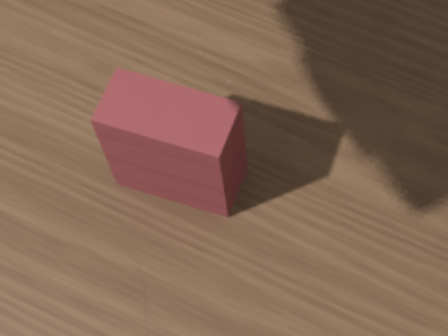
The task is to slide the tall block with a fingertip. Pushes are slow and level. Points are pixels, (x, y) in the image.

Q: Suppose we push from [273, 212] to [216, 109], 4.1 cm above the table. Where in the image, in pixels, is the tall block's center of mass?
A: [175, 146]

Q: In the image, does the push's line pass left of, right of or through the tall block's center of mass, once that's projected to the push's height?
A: Right of it

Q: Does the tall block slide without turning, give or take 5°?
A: No.
